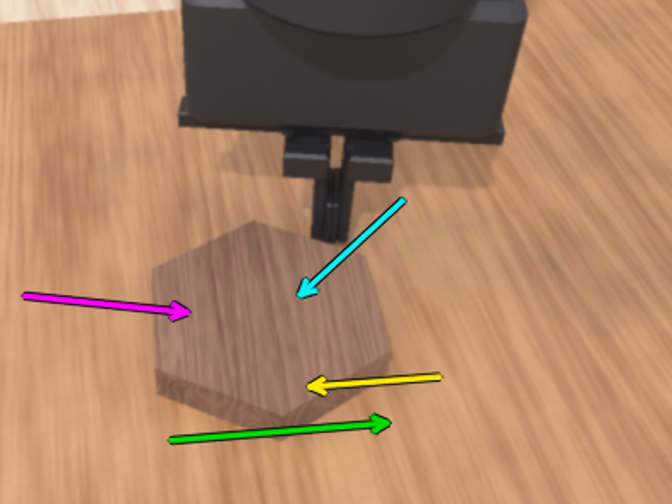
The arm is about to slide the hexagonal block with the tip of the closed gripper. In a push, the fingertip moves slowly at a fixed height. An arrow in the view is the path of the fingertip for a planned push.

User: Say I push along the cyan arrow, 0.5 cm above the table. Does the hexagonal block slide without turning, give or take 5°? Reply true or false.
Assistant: true
